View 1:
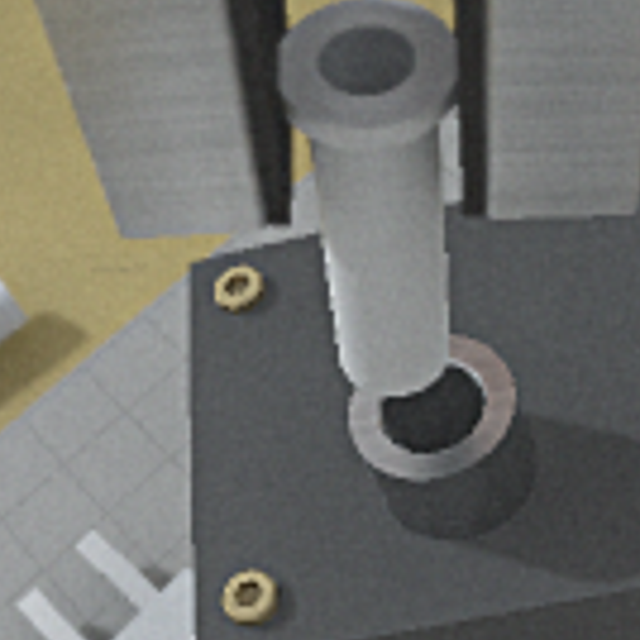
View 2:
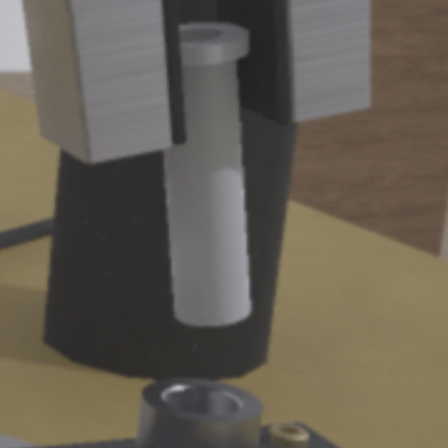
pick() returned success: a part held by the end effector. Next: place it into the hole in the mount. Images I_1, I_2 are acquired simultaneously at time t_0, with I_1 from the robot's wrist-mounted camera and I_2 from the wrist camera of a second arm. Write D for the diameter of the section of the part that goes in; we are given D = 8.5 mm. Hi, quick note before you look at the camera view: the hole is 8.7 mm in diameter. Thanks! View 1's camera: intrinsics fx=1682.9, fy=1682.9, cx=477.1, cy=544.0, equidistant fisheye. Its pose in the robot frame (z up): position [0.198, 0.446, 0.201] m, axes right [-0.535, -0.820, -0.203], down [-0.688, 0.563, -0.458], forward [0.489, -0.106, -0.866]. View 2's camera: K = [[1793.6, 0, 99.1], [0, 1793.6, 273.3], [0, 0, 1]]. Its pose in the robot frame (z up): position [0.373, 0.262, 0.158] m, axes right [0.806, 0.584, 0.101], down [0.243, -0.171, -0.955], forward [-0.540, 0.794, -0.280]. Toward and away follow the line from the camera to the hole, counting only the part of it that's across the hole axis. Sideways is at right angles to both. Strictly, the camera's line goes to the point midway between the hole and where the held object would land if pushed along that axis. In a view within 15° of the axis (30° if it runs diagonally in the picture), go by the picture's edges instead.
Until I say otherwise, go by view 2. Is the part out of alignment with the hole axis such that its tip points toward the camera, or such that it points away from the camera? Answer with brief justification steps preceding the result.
If it were straight, the part would be seen about 73° from end-on
It's seen about 69° from end-on
Its back end leans 73 - 69 = 4° toward the camera, so its tip points away from the camera
Answer: away
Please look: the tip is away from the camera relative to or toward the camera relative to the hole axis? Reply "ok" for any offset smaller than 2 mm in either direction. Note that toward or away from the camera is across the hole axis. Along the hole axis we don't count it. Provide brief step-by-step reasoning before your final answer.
View 2: tip at (212, 312), hole at (202, 399)
View 1: tip at (394, 350), hole at (431, 405)
Let g be the gap along the axis, d the offset away from view 2's camera, and s the offset to the right in view 2
s ≈ -0.1 mm
In view 2 it looks 9.9 mm out along the axis: 0.94 g + 0.34 d = 9.9
In view 1 it looks 5.0 mm out along the axis: 0.57 g - 0.56 d + 0.6 s = 5.0
Solving: g = 10.1 mm, d = 1.2 mm
Answer: ok
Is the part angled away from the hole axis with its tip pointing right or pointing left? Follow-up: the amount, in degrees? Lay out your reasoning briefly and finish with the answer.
Tip at (212, 312)
30 mm back along its center line: (195, 52)
If it were straight, that would be at (245, 49)
The difference has a component of 48.3 px left
At about 9.28 px/mm, that's 48.3 / 9.28 = 5.2 mm
Its back end leans asin(5.2 / 30) = 10° that way, so its tip points right
Answer: right, 10°
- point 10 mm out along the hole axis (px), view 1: (401, 336)
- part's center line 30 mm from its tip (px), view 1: (369, 80)
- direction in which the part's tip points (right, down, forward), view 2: [0.08, 0.94, 0.34]
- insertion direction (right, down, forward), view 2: [-0.10, 0.95, 0.28]
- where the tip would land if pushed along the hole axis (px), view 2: (202, 395)
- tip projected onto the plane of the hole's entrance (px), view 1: (424, 418)
